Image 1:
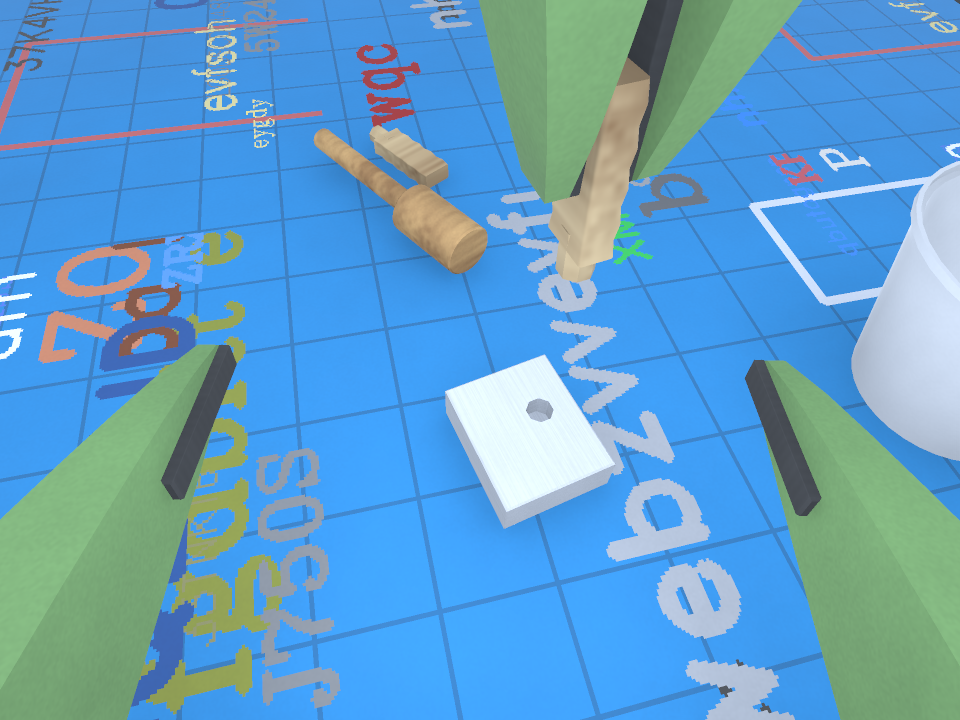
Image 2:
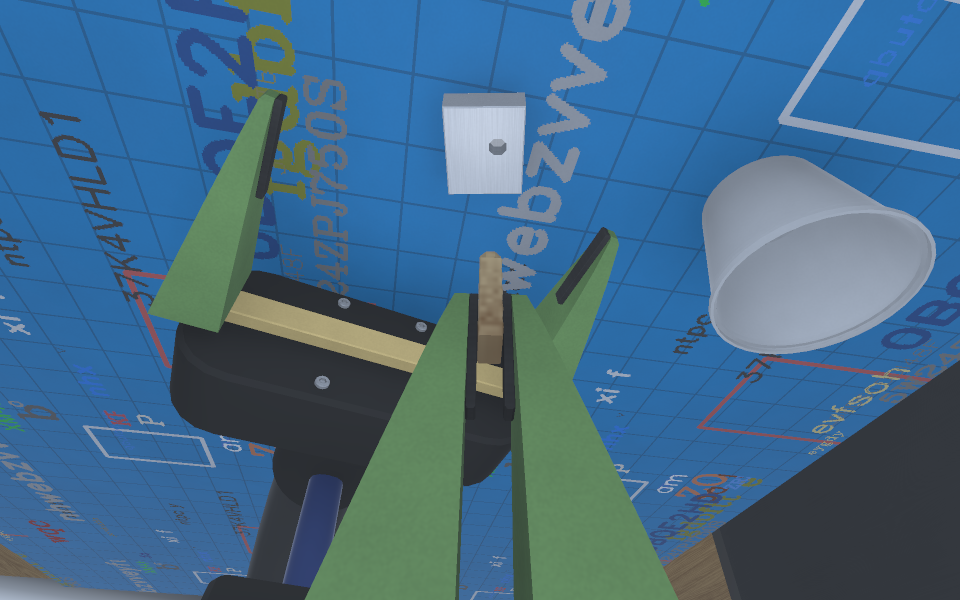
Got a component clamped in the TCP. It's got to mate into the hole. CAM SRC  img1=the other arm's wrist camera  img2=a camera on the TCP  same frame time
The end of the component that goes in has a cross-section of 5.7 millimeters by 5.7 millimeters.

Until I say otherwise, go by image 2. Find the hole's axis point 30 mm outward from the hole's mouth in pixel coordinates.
(498, 199)

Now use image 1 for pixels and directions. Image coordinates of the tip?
(574, 269)

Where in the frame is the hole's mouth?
(539, 410)

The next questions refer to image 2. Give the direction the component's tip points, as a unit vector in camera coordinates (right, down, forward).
[0.02, -0.68, 0.73]

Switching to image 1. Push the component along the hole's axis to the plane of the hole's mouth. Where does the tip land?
(540, 430)

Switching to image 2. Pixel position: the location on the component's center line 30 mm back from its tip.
(489, 342)

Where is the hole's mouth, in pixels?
(497, 147)

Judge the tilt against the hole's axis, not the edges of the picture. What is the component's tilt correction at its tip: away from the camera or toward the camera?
The tip needs 3° toward the camera.

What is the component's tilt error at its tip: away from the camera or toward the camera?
The tip is off by 3° away from the camera.

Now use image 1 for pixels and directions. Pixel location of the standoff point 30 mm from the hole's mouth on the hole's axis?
(556, 327)

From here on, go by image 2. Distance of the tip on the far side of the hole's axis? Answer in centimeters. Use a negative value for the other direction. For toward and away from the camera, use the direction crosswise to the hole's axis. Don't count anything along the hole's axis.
0.49

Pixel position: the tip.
(490, 259)

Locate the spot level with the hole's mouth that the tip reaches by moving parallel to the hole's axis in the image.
(490, 160)

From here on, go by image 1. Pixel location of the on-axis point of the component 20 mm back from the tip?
(594, 156)

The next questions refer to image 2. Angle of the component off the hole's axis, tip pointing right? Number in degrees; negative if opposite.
0

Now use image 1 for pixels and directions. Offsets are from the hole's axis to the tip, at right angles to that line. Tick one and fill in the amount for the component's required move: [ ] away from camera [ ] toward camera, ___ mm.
Away from camera, 5.3 mm
